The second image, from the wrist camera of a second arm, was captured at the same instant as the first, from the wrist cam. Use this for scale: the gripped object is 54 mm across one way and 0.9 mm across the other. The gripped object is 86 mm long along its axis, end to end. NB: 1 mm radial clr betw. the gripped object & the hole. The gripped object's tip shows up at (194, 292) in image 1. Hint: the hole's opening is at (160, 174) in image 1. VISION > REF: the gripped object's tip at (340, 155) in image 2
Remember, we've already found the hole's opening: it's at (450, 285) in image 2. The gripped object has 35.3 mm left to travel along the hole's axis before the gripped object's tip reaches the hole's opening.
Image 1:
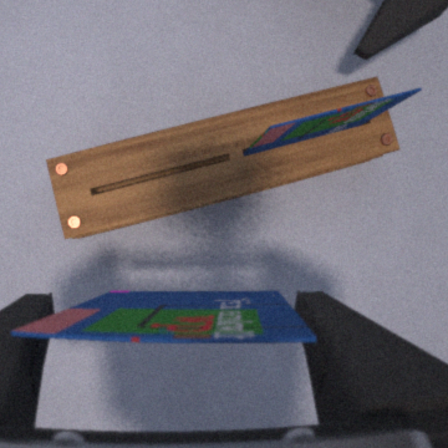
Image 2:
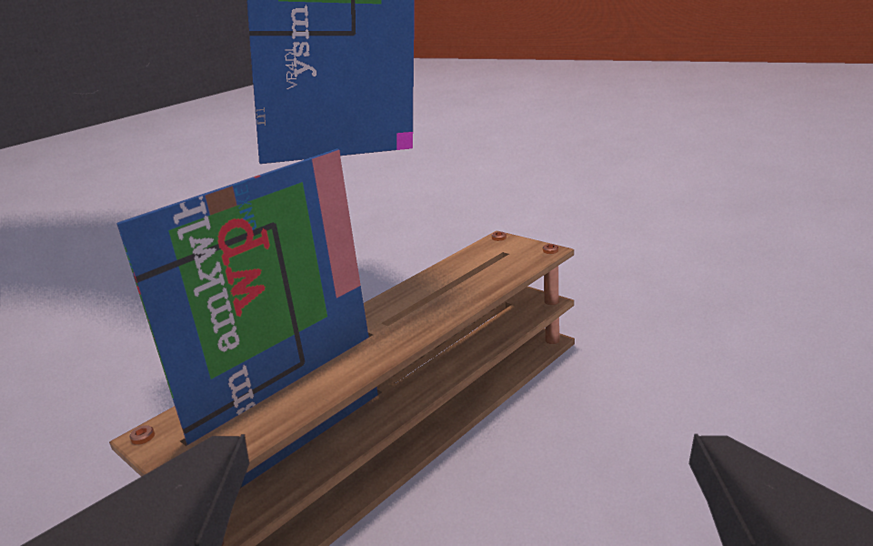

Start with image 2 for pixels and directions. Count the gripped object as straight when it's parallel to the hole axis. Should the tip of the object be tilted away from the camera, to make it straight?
Yes

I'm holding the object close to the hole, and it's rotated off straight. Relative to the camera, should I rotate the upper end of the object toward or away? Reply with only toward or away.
toward

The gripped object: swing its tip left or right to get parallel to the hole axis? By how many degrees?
7° right

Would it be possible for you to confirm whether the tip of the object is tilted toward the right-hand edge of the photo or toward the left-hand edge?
It is tilted toward the left-hand edge.

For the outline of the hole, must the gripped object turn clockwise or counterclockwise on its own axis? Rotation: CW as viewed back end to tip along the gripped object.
Counterclockwise

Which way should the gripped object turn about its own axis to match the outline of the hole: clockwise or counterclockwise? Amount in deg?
14° counterclockwise

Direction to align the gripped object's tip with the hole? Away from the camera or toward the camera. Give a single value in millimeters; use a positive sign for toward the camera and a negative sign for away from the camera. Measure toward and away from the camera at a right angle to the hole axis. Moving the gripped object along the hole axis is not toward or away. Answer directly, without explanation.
32.6

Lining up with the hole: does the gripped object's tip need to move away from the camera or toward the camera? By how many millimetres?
32.6 mm toward
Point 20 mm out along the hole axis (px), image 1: (160, 168)
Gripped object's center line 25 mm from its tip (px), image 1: (187, 301)
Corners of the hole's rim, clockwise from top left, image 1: (89, 188), (228, 152), (230, 160), (91, 195)
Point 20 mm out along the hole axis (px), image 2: (445, 224)
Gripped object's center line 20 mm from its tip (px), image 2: (338, 92)
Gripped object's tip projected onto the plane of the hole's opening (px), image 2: (356, 255)
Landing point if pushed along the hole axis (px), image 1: (188, 283)
